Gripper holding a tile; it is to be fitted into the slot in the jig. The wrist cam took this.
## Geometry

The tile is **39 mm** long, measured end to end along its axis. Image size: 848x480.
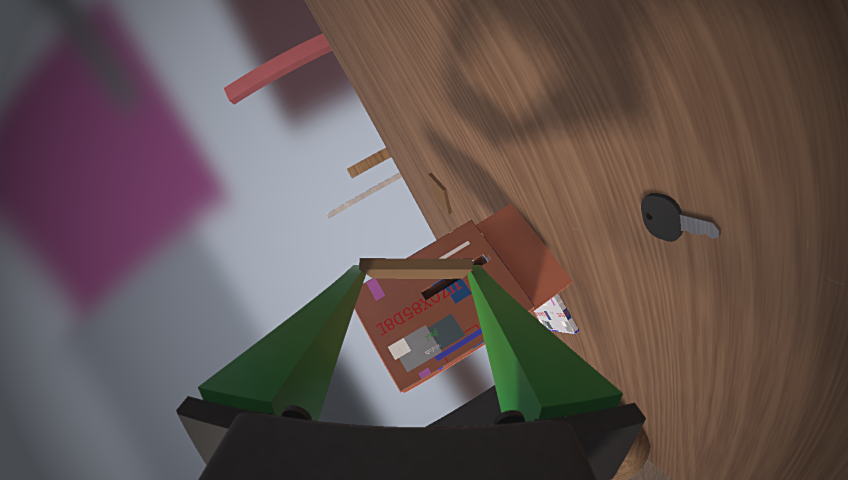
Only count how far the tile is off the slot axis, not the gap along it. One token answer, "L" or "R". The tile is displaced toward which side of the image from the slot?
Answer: L
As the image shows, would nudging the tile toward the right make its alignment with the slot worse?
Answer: No
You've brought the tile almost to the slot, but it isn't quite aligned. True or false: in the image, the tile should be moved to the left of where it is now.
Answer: False
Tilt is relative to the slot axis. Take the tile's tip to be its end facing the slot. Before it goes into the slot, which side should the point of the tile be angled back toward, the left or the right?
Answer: It should be angled back toward the right.
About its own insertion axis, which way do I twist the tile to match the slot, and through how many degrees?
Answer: Counterclockwise, through 31 degrees.
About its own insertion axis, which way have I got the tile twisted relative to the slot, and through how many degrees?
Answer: Clockwise, through 31 degrees.
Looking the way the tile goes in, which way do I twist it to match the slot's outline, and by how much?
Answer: Counterclockwise, 31°
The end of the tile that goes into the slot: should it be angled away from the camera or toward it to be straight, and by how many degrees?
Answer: Toward the camera, 12°
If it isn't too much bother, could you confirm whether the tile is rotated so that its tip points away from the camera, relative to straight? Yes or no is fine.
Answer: Yes
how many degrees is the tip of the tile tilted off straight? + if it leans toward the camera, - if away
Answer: -12°
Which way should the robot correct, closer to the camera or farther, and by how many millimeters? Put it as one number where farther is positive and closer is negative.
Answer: +8.9 mm
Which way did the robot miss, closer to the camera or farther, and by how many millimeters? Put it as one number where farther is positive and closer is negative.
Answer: -8.9 mm
